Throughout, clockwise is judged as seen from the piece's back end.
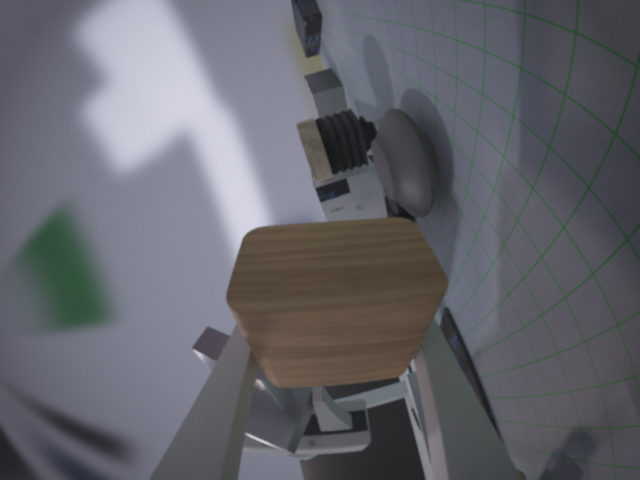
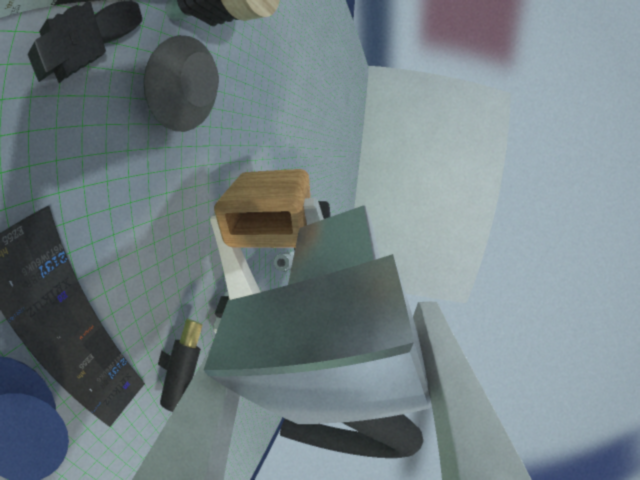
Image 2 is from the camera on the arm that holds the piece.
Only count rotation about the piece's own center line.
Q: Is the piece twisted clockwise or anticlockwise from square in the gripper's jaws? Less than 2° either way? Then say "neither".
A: anticlockwise
